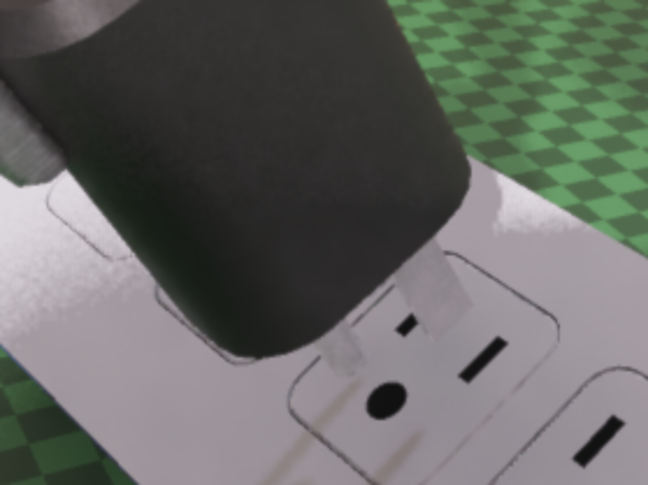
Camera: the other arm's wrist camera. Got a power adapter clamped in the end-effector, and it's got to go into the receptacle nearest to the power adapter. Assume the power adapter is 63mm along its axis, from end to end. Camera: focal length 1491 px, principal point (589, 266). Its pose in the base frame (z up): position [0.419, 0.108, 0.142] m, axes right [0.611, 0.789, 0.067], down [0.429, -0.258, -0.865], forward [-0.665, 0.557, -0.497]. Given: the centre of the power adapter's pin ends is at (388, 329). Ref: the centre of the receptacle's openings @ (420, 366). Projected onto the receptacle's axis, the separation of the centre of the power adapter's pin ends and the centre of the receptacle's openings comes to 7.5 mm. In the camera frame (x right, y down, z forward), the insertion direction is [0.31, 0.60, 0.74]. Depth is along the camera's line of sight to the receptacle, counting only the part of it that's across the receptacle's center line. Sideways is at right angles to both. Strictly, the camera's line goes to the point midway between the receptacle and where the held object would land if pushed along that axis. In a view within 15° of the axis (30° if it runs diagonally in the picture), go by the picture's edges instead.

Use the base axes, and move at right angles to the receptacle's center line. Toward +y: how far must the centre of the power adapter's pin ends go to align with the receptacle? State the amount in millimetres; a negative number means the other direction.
0.5

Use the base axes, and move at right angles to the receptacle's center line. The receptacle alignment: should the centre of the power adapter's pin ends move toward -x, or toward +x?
+x

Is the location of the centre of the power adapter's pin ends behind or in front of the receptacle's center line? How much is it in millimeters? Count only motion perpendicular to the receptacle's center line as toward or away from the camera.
behind, 0.8 mm

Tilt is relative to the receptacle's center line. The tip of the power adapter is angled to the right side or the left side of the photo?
It is angled to the left side.

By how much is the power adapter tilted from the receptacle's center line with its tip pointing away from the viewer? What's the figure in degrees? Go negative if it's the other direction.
-1

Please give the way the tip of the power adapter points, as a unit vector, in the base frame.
[-0.02, 0.47, -0.88]

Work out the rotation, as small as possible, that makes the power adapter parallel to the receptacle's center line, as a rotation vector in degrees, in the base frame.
[2, 1, 1]
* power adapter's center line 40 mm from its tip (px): (228, 84)
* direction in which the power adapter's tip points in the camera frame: [0.30, 0.63, 0.71]
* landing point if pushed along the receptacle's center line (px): (413, 365)
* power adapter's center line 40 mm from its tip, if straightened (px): (221, 95)
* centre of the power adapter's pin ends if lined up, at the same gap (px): (395, 330)
